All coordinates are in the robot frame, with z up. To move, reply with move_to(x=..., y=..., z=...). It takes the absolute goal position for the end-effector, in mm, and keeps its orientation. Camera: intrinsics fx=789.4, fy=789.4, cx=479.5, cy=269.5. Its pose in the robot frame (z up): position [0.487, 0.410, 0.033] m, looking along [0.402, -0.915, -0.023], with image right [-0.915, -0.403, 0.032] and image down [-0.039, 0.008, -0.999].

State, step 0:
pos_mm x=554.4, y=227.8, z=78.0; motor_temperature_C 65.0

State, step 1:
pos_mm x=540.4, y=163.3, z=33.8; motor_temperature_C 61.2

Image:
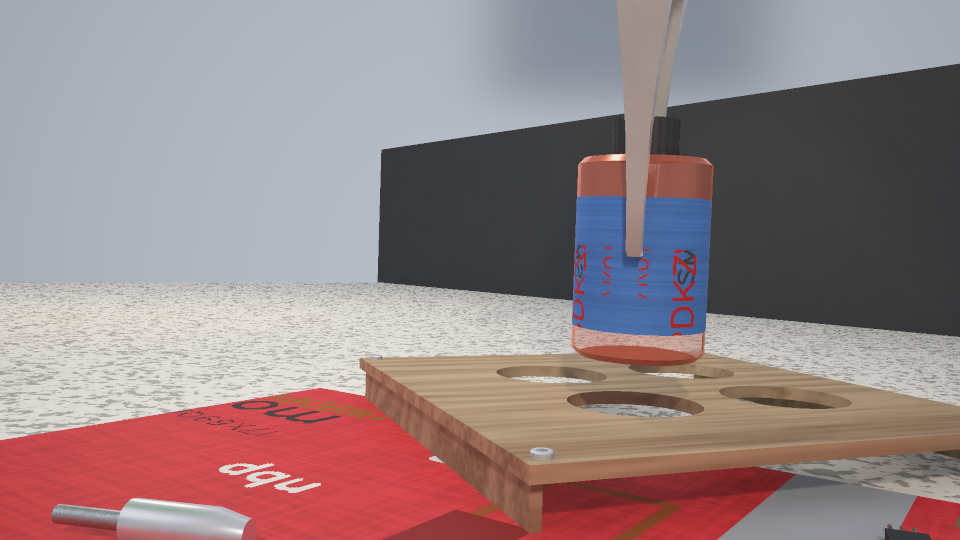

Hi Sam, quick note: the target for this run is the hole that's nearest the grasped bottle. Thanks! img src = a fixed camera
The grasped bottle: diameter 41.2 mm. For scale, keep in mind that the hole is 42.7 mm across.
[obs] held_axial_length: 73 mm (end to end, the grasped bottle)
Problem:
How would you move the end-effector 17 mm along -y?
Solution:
move_to(x=540.4, y=146.3, z=33.8)
